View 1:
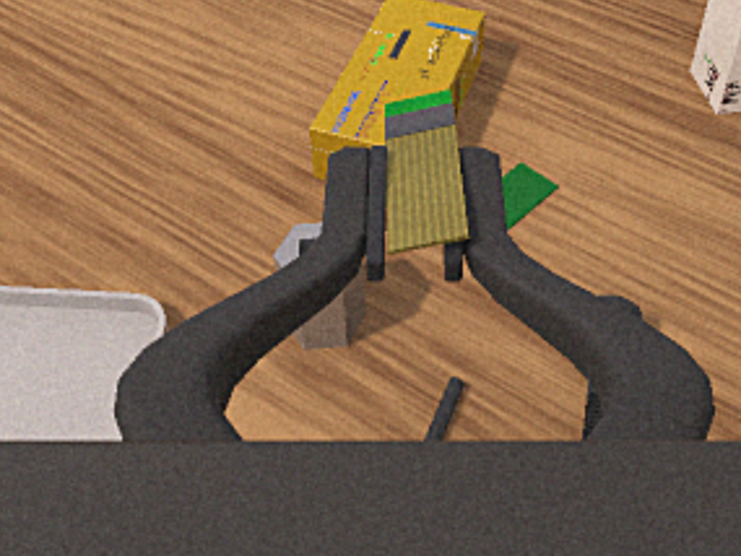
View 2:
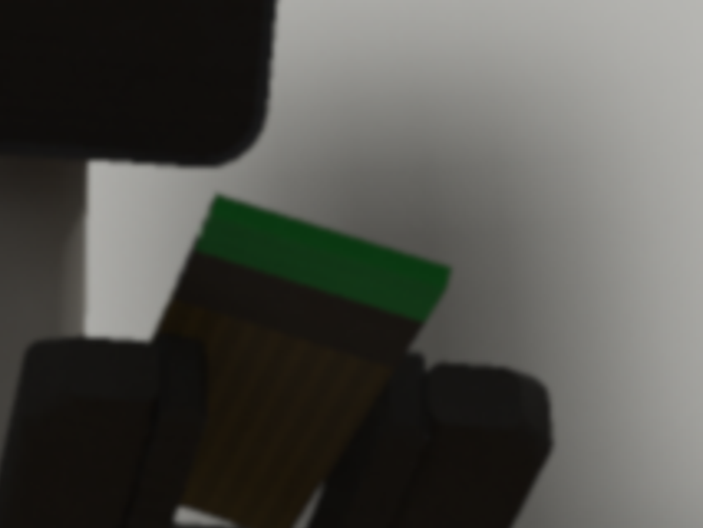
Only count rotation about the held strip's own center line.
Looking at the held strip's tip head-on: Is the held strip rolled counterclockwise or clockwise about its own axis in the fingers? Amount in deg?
Clockwise, 14 degrees
